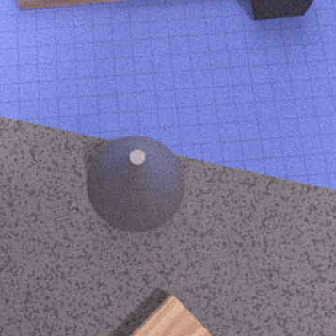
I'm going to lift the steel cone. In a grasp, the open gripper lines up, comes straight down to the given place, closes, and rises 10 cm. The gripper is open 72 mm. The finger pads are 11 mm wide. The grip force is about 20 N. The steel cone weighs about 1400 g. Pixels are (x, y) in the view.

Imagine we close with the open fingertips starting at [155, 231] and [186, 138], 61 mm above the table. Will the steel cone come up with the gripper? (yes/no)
no
